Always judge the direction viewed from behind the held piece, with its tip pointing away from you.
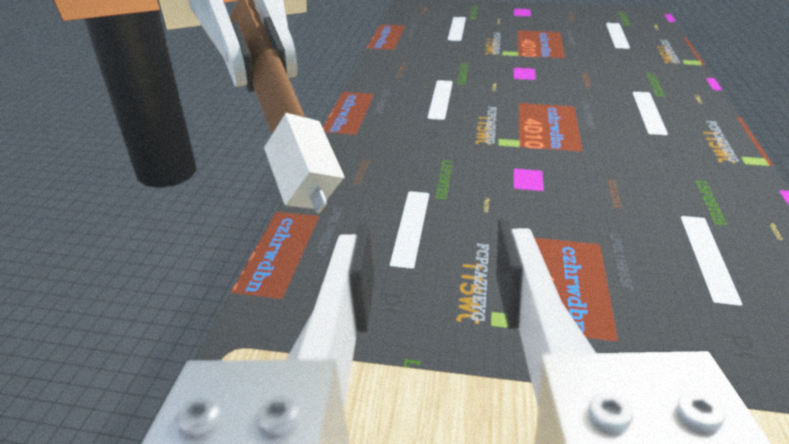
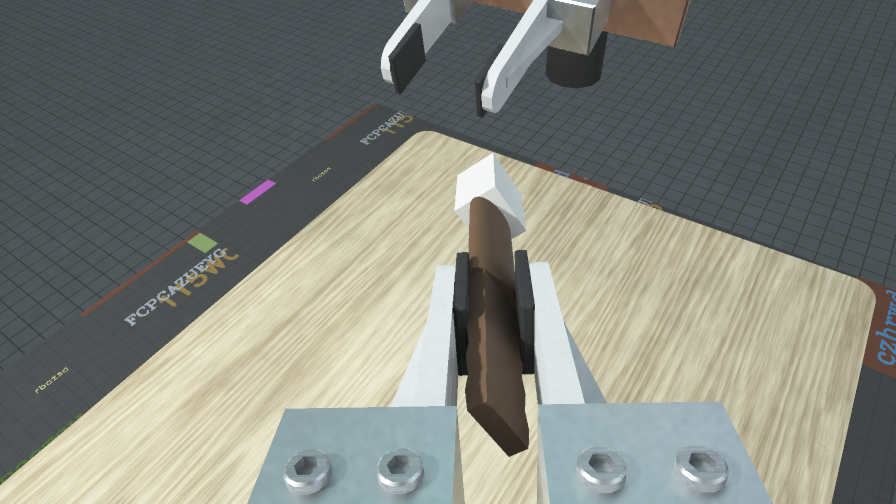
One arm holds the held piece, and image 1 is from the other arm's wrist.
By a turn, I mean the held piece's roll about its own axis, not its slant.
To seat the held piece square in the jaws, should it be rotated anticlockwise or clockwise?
Clockwise
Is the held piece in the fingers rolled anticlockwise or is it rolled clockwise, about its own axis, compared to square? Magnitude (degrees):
Anticlockwise, 31°
